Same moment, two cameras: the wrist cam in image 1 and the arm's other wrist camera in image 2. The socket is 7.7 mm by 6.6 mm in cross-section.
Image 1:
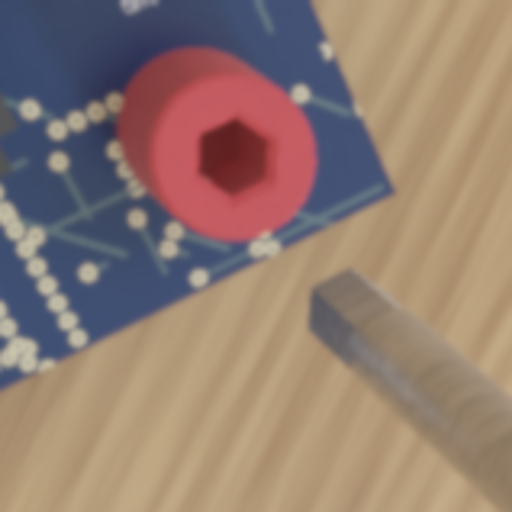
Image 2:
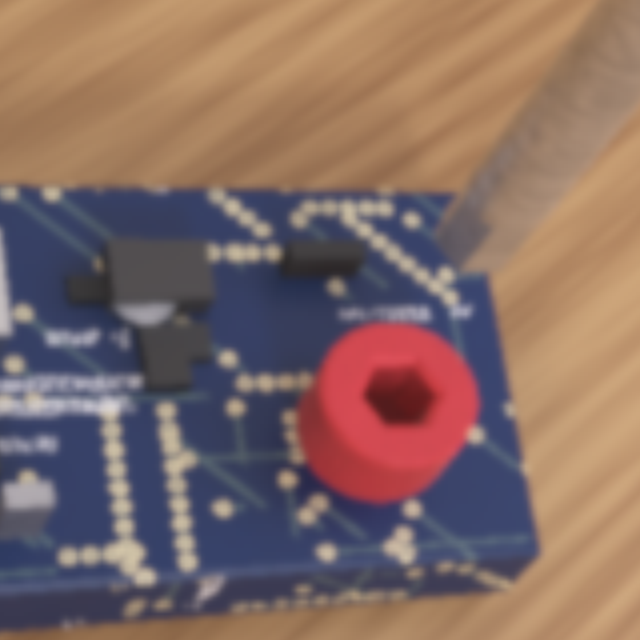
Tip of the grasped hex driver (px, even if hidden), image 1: (343, 307)
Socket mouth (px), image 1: (235, 159)
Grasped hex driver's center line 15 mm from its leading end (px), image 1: (416, 373)
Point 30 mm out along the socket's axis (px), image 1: (356, 256)
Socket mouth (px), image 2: (401, 392)
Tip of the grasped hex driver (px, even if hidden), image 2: (472, 241)
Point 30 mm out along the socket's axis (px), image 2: (496, 261)
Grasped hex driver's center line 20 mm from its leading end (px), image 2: (549, 142)
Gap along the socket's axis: 35.6 mm
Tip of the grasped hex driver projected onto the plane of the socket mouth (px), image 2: (360, 401)
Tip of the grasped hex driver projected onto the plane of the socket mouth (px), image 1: (200, 186)
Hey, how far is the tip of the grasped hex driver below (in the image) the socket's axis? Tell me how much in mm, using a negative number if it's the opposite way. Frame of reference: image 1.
1.8
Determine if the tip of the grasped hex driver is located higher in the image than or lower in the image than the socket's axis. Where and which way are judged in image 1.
Lower
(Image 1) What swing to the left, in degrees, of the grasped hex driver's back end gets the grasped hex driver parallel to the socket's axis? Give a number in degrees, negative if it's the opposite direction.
1
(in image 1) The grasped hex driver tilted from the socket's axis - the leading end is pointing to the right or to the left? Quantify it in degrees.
1° left
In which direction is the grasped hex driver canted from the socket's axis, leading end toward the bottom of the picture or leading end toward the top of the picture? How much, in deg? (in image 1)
2° up
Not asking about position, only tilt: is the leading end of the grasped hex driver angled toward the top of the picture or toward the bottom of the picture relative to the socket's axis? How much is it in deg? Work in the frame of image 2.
2° up
